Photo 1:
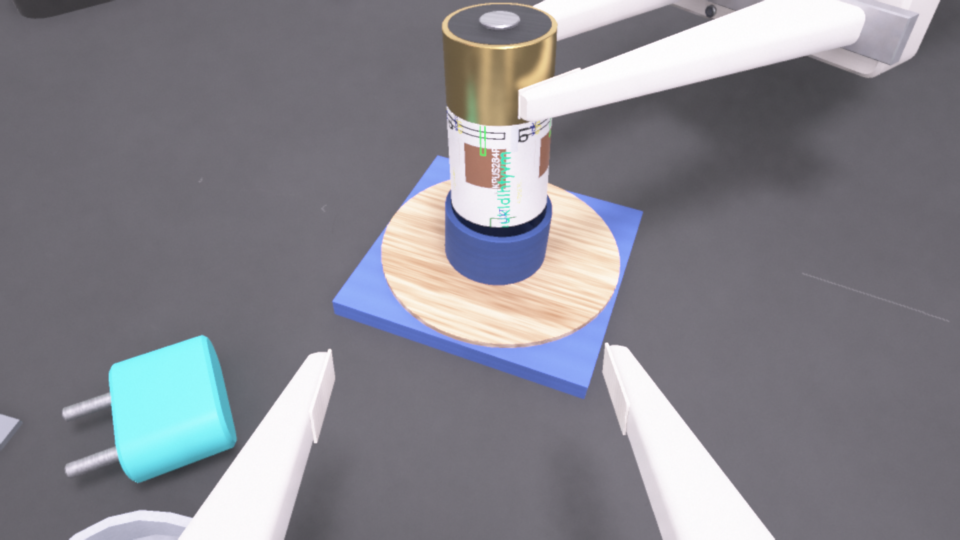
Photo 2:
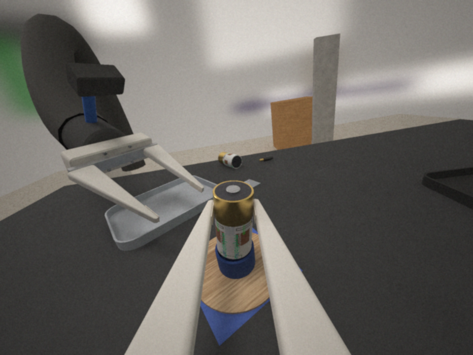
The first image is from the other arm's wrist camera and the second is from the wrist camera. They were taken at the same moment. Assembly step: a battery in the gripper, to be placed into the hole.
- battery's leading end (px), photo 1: (499, 198)
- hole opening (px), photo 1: (499, 204)
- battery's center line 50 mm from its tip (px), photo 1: (499, 60)
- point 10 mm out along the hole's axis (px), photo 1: (500, 181)
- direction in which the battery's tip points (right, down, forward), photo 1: [0.02, 0.74, 0.67]
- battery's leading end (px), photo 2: (234, 244)
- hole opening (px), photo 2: (234, 246)
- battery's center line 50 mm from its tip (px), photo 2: (233, 201)
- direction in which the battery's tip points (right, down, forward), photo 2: [0.01, 0.89, 0.46]
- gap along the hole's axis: 2.6 mm
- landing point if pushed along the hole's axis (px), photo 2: (234, 246)
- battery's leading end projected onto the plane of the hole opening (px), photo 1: (498, 203)

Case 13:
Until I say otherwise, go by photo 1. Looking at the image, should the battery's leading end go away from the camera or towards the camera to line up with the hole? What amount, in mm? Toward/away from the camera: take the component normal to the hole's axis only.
towards, 0.2 mm

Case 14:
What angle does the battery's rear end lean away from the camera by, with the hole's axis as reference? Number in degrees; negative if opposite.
+4

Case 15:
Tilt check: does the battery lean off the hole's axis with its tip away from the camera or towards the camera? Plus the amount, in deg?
towards, 4 deg

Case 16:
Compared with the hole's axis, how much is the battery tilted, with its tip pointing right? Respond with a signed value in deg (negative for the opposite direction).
+4

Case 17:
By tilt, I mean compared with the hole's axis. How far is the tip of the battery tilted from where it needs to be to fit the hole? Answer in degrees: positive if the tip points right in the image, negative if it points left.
+4°
